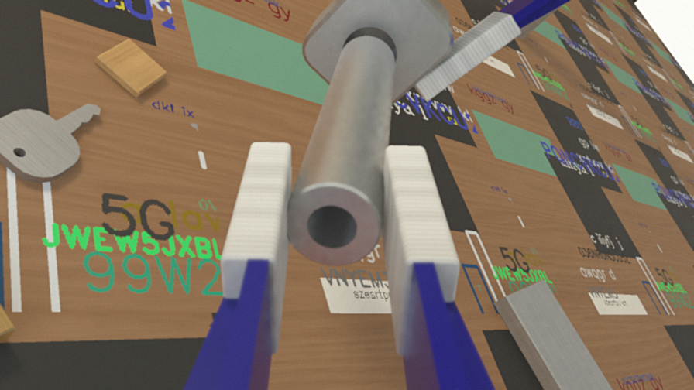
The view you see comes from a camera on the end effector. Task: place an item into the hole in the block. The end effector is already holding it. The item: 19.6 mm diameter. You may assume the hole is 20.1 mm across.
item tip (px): (366, 64)
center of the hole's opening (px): (369, 54)
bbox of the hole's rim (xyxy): [342, 27, 396, 80]
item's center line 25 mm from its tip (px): (361, 88)
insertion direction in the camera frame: [0.09, -0.49, 0.87]
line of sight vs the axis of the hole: 17°
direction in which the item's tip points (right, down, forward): [0.09, -0.49, 0.87]
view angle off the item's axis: 18°
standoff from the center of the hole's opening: 12.0 mm
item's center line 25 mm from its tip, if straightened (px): (361, 88)
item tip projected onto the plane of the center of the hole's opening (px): (368, 54)
